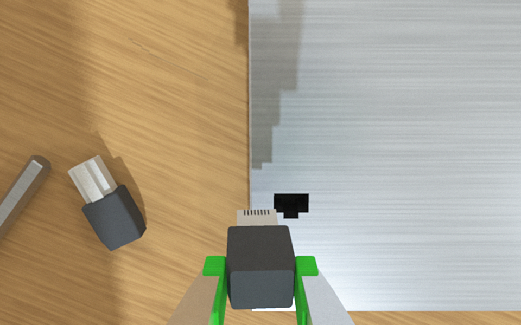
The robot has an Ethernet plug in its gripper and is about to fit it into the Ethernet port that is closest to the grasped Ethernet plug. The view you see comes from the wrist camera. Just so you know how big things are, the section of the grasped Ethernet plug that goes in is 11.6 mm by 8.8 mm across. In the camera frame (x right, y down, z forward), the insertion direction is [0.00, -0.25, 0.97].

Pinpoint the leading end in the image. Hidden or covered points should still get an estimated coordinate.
(256, 219)
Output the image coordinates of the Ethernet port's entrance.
(291, 203)
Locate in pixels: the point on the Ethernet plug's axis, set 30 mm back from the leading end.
(260, 275)
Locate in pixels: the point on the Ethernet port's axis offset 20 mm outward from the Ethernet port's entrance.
(295, 225)
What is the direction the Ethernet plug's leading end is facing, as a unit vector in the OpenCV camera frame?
[-0.05, -0.33, 0.94]
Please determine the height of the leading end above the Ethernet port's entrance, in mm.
16 mm
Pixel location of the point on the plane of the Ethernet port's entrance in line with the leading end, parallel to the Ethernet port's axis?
(256, 201)
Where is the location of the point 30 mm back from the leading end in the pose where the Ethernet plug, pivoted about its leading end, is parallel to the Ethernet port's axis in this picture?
(255, 265)
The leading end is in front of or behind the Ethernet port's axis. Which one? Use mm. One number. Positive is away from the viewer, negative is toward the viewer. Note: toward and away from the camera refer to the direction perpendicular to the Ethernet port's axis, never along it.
-2
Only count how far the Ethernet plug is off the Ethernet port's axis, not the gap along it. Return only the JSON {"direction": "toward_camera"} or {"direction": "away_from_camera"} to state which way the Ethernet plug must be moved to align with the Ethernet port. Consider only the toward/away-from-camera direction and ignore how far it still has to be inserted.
{"direction": "away_from_camera"}
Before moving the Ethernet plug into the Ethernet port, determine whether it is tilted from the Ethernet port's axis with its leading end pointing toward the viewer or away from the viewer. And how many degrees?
Toward, 5°
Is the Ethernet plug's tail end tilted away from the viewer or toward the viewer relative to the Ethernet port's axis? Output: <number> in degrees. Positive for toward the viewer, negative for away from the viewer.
-5
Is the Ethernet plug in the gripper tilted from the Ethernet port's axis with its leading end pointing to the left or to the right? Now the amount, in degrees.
Left, 2°
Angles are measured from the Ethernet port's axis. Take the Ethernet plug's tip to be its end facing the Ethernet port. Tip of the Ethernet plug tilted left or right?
Left
